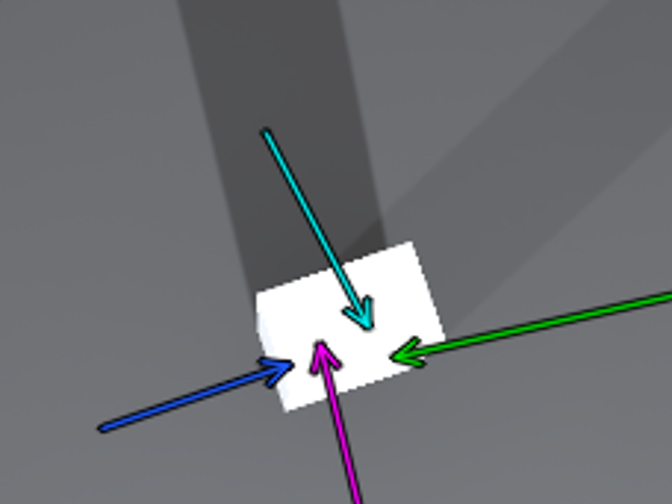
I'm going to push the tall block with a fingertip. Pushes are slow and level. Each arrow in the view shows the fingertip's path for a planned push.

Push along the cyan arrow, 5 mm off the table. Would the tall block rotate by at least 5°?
Yes.
